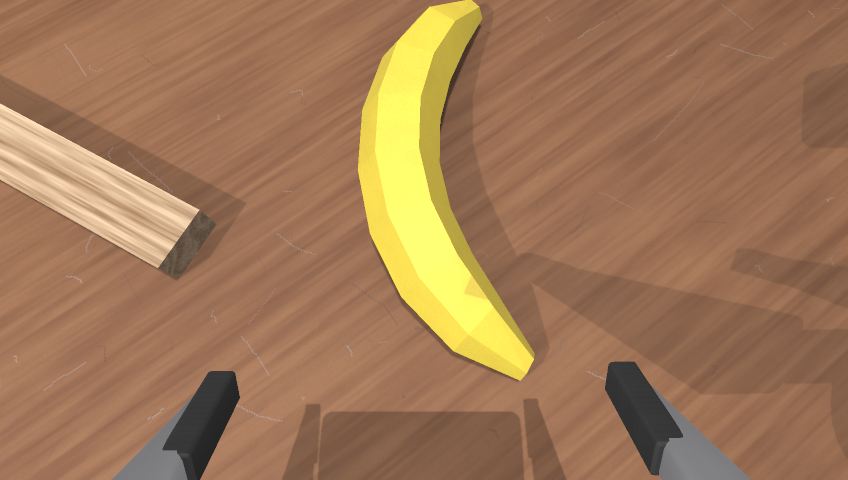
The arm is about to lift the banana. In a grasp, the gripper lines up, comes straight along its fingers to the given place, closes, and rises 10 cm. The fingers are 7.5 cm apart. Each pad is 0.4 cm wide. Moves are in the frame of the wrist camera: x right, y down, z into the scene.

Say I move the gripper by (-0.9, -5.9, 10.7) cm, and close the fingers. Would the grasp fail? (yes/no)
no

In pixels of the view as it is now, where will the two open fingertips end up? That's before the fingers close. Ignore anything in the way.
(312, 169) and (490, 165)

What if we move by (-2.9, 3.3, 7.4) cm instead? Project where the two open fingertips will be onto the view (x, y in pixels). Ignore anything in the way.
(234, 415) and (446, 410)

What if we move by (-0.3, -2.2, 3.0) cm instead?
(268, 265) and (550, 259)

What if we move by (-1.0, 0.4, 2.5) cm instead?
(236, 372) and (532, 365)

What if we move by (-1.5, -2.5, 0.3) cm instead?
(173, 259) and (531, 251)

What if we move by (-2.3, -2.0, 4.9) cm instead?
(223, 269) and (471, 264)

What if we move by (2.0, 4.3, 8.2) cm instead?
(377, 434) and (579, 429)
